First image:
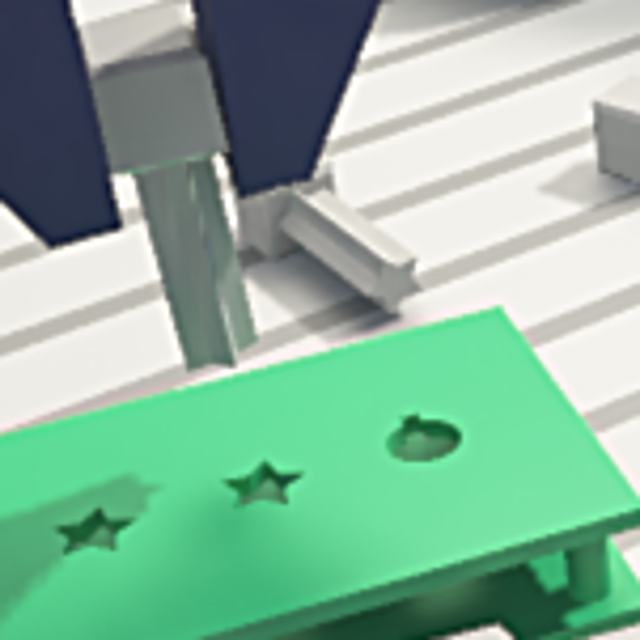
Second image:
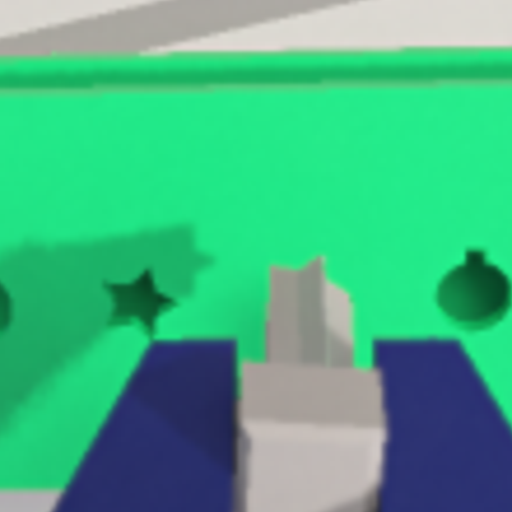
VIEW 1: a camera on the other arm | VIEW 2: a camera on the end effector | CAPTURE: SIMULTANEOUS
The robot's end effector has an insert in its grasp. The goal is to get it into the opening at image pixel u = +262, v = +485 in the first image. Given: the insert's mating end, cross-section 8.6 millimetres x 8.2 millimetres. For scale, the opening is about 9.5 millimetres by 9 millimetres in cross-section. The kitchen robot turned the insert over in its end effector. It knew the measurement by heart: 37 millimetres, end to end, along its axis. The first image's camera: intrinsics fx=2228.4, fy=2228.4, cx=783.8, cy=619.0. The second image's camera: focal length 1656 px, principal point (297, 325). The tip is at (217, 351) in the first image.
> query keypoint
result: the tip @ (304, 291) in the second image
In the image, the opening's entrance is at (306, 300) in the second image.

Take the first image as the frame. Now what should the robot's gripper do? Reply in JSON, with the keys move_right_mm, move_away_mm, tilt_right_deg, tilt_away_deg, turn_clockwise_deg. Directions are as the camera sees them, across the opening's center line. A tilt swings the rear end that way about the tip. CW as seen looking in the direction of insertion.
{"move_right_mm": 1.6, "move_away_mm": -6.8, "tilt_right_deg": 2, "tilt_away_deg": 3, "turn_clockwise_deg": -5}
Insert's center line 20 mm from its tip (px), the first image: (174, 188)
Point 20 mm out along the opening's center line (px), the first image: (227, 327)
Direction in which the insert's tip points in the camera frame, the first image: [0.05, 0.74, 0.67]
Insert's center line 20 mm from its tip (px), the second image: (305, 389)
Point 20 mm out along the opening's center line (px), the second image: (314, 382)
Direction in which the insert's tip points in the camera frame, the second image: [0.00, -0.45, 0.89]
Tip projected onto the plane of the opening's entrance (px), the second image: (299, 242)
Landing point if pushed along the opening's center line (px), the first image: (240, 454)
